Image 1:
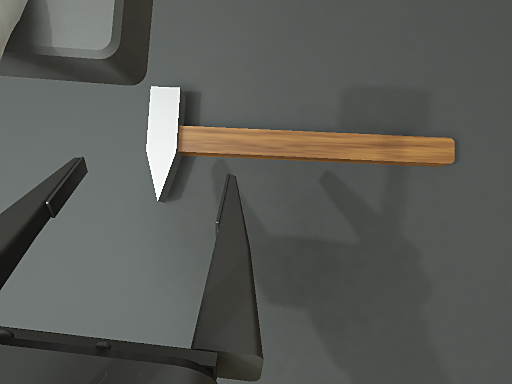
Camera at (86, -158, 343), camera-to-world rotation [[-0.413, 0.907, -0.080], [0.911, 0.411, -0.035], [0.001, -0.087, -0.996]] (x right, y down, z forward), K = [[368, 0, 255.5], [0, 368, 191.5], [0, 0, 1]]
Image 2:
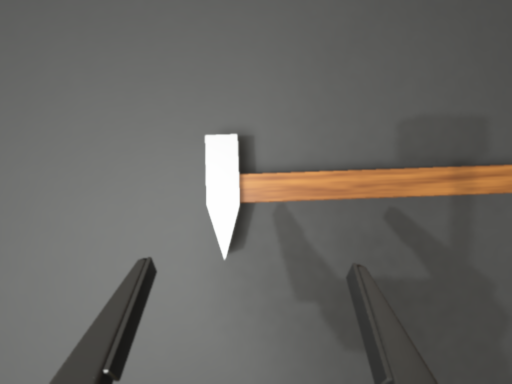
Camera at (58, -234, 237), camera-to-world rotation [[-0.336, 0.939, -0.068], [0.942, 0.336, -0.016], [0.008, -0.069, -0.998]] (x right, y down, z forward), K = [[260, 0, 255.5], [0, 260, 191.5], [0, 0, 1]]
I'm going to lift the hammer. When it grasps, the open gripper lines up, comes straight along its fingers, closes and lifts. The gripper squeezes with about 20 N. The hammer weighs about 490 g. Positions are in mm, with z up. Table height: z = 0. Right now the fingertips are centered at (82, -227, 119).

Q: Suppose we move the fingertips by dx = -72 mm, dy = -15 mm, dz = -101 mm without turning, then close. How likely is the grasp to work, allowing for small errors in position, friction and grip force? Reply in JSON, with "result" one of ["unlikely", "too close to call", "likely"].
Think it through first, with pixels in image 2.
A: Open fingertips: (213, 152) and (315, 155)
Their height above the table: 18 mm
Way in: a finger hits the hammer at (209, 168).
Answer: {"result": "unlikely"}

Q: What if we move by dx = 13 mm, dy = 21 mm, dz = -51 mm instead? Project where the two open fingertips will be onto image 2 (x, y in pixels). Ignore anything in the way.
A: (209, 278) and (344, 282)

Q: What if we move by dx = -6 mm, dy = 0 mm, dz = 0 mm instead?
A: (159, 252) and (352, 258)
